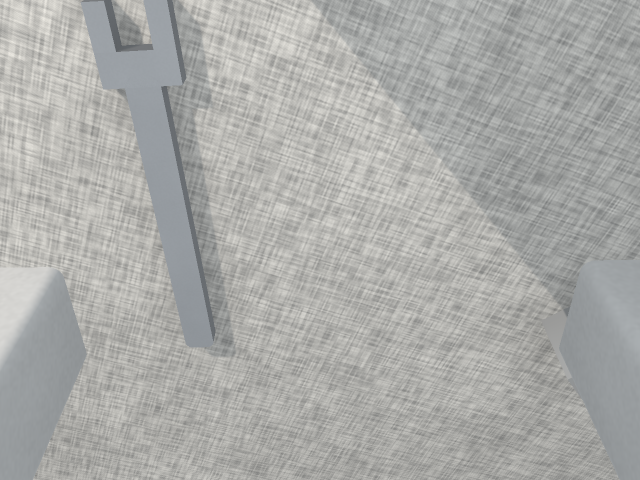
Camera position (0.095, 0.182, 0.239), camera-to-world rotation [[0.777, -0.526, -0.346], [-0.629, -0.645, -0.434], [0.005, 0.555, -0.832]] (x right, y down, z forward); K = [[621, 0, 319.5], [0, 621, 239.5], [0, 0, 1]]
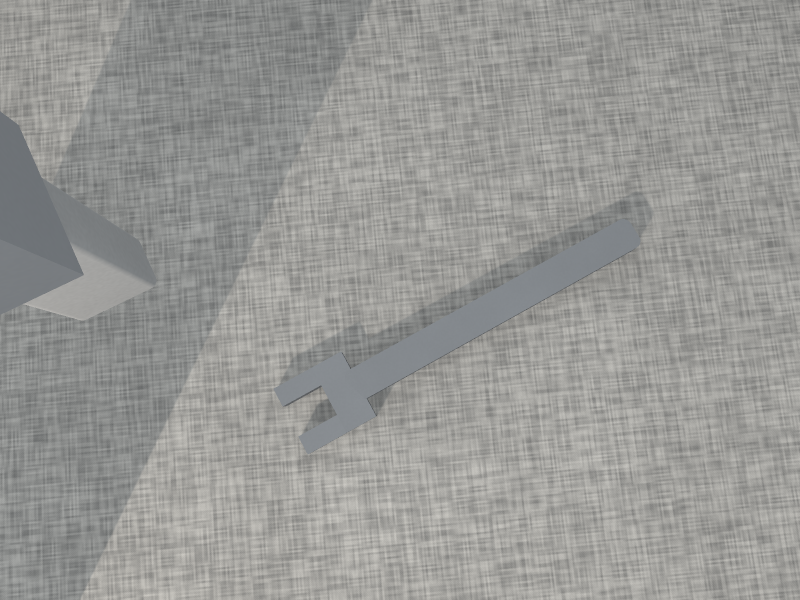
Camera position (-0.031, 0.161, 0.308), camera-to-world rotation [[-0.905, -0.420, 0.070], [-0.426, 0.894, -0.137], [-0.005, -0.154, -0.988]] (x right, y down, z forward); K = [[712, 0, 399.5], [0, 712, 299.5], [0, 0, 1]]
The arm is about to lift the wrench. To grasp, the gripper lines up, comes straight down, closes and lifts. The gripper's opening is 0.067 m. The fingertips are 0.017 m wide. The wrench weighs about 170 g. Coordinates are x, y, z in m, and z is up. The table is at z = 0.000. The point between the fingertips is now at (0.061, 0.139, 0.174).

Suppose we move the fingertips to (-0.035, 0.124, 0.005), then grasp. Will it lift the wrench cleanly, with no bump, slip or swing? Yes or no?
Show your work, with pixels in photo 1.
Open fingertips: (87, 184) and (244, 182)
Their height above the table: 0.005 m
Way in: clear.
The fingers overlap it by 0.003 m from their tips.
Width at the pads: 0.013 m
Once gripped, the pads press on it head-on.
Weight: about 170 g
Center of mass: (167, 183), 0.000 m horizontally from the middle of where it's gripped
The pads can hold that.
Answer: Yes

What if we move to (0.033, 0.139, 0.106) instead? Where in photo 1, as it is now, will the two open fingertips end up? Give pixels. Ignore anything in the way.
(94, 185) and (369, 181)

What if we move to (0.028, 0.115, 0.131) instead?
(125, 322) and (418, 318)

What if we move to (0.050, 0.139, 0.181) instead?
(8, 383) and (509, 377)
